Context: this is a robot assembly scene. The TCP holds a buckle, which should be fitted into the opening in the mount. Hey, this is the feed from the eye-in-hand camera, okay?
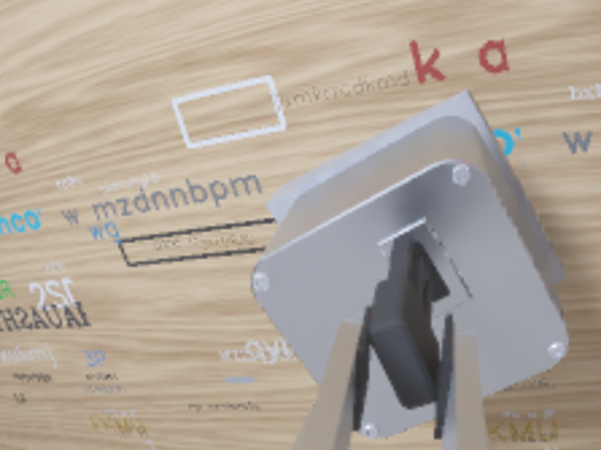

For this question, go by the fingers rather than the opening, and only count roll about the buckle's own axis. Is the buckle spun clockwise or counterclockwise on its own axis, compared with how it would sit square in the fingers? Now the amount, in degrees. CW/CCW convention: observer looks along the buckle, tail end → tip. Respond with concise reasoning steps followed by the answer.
Across its tip, its midline runs from (404, 265) to (422, 259)
Square in the fingers, that would run from (403, 261) to (423, 263)
So it's rolled about 27° counterclockwise
Final answer: Counterclockwise, 27 degrees
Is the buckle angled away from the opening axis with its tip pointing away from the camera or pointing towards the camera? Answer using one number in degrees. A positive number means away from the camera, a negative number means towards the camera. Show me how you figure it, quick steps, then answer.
If it were straight, the buckle would be seen about 24° from end-on
It's seen about 24° from end-on
Its tail end leans 24 - 24 = 0°
Final answer: 0
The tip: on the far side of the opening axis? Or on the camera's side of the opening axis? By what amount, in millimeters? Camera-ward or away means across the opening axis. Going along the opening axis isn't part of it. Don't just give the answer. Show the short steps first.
Tip at (413, 262), opening at (425, 272)
Gap along the axis ≈ 1.3 mm
Pushed straight in, it lands at (413, 260)
Its miss has a component of 11.4 px towards the camera
Scale that way ≈ 3.47 px/mm
Offset = 11.4 / 3.47 = 3.3 mm
Final answer: Camera's side, 3.3 mm
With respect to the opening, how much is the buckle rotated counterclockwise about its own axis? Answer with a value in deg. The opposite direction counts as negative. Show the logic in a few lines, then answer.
Across its tip, its midline runs from (404, 265) to (422, 259)
Matched to the opening, that would run from (405, 266) to (422, 257)
So it's rolled about 8° clockwise
Final answer: -8
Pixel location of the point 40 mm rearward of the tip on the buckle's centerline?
(405, 342)
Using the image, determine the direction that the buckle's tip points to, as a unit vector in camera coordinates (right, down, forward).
[0.11, -0.46, 0.88]
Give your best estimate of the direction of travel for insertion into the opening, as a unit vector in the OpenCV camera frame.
[0.11, -0.46, 0.88]
